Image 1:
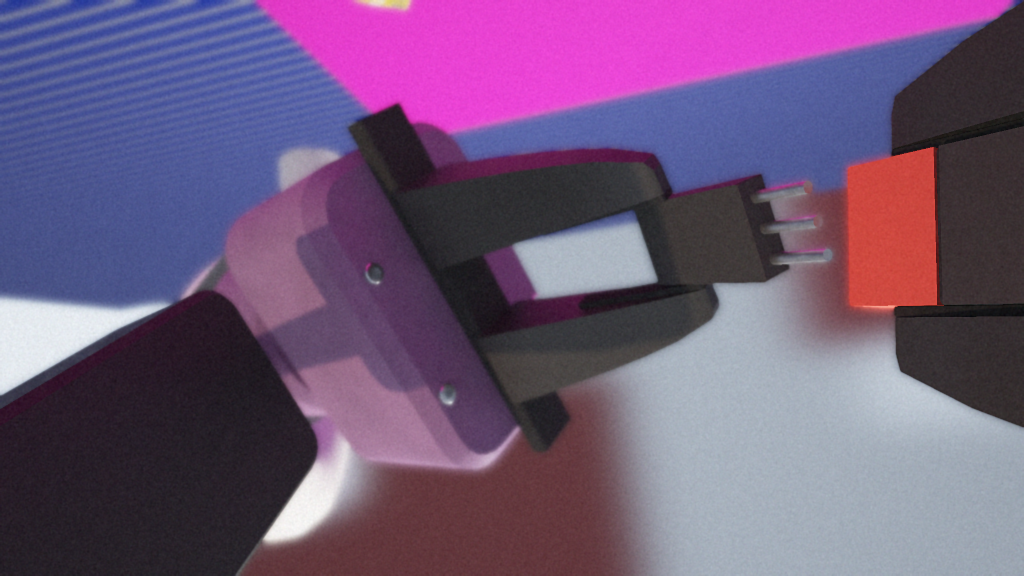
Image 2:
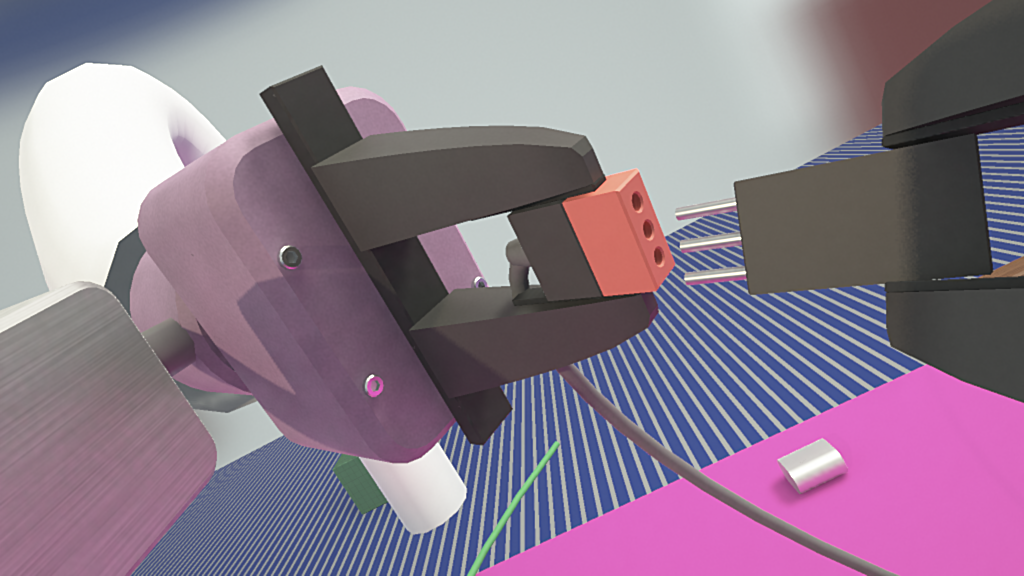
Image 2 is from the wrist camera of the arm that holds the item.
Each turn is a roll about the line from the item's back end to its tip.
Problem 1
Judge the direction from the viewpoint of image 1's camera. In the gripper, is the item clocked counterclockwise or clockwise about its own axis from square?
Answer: clockwise
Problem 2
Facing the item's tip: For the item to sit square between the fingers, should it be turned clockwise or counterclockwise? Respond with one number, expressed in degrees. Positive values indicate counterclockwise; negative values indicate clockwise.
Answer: 10
